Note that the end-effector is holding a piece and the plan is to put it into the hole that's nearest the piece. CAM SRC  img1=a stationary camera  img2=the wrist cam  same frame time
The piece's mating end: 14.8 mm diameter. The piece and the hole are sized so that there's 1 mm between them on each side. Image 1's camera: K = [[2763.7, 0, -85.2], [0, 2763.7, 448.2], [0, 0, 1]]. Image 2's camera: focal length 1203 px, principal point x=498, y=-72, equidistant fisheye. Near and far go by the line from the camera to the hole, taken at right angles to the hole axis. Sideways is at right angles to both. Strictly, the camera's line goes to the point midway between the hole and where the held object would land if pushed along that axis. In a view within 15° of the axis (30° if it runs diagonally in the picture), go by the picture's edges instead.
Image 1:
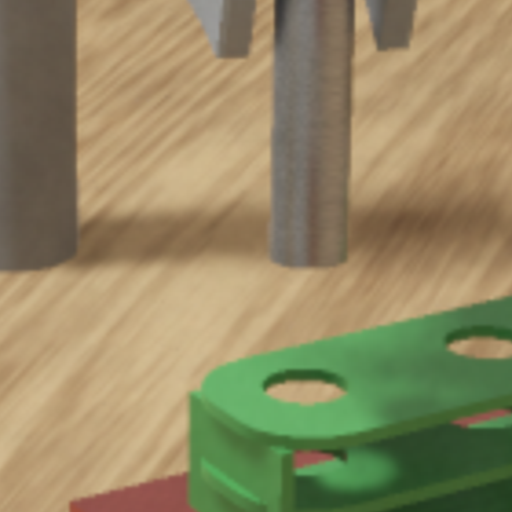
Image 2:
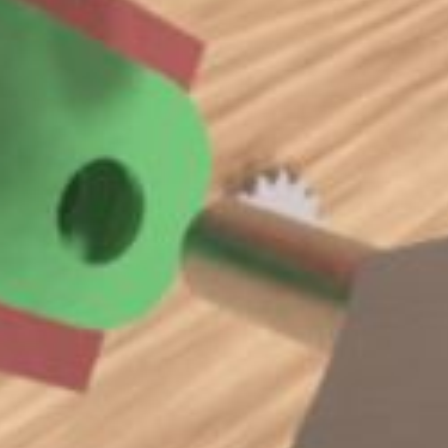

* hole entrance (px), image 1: x=305, y=385
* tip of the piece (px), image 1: x=308, y=257
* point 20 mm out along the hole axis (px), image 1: x=307, y=289
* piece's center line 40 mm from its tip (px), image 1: x=313, y=50
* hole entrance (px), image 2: x=102, y=211
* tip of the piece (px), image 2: x=222, y=250
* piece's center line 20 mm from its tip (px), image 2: x=324, y=290
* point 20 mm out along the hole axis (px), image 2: x=187, y=241
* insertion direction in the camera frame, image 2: [-0.82, -0.04, 0.57]
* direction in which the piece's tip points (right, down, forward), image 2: [-0.79, -0.07, 0.61]
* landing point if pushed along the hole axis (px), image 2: x=104, y=209
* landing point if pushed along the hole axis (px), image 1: x=305, y=386

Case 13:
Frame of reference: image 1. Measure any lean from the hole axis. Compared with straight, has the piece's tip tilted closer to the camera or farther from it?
Closer to the camera.

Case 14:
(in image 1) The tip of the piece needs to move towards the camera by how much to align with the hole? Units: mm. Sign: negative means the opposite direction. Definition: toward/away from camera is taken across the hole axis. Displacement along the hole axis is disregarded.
-1

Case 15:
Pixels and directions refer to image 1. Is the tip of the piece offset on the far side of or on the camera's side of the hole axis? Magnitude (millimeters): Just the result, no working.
camera's side, 1 mm

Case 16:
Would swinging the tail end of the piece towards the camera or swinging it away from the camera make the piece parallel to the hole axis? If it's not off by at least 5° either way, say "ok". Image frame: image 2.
ok
